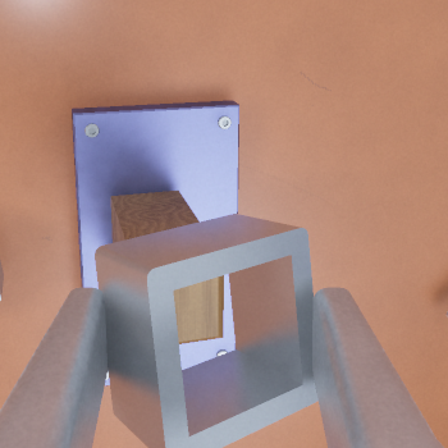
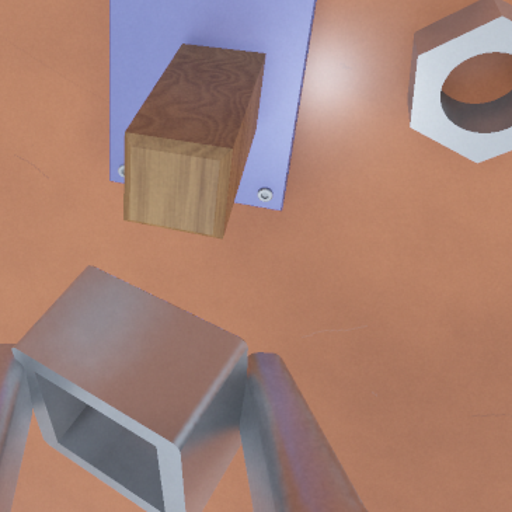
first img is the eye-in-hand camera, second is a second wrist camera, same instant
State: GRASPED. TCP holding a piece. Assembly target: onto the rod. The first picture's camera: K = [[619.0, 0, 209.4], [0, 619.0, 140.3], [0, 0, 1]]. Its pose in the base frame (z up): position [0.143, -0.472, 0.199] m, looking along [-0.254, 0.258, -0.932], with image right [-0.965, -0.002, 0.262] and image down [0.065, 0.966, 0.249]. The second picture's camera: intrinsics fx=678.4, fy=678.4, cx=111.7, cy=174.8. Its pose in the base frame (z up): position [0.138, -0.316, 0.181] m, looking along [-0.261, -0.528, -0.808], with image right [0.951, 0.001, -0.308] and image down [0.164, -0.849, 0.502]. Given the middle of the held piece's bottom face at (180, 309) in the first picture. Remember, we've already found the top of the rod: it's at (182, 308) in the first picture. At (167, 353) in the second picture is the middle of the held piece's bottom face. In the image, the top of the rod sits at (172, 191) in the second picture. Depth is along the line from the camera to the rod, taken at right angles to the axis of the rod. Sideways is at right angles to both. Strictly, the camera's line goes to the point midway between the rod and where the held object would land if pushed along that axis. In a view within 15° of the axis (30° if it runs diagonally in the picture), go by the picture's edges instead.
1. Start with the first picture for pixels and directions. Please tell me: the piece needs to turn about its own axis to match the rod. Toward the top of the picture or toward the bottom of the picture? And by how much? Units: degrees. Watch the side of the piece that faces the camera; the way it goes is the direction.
Up, 1.4°
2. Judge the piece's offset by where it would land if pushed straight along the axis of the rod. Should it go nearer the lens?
No
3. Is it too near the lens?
Yes
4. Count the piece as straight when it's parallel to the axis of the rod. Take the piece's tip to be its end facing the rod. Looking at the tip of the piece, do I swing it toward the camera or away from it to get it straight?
Toward
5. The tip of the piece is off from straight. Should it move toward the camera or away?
toward
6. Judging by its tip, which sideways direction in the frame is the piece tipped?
Left
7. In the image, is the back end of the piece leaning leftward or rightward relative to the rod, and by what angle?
Rightward, 20.9°
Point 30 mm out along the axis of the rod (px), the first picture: (215, 383)
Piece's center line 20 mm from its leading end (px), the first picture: (240, 339)
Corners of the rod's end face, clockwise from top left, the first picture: (145, 279), (218, 270), (218, 336), (146, 346)
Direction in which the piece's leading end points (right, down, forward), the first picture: [-0.54, -0.02, 0.84]
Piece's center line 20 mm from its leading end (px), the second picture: (103, 441)
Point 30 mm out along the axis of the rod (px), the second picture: (131, 283)
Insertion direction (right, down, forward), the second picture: [0.31, -0.50, 0.81]
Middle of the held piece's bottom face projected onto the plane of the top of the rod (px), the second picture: (198, 260)
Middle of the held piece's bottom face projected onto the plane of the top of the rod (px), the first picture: (154, 249)
